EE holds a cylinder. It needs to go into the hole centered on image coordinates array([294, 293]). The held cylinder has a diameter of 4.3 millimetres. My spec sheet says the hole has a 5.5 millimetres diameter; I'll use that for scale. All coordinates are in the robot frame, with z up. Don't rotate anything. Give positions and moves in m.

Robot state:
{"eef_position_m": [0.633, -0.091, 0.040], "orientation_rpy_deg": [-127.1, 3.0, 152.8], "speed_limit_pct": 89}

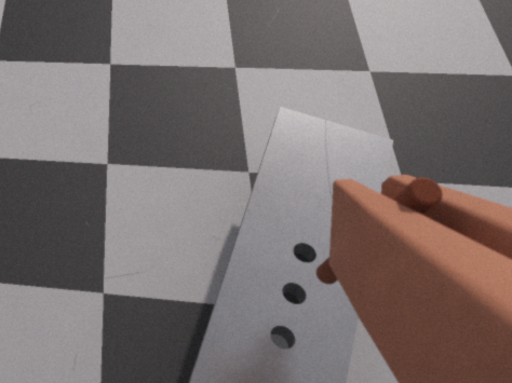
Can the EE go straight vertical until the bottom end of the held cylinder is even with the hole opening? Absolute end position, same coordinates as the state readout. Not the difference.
[0.633, -0.091, 0.018]
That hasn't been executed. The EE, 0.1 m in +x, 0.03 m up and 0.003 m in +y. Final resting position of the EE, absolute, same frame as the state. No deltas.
[0.733, -0.088, 0.070]
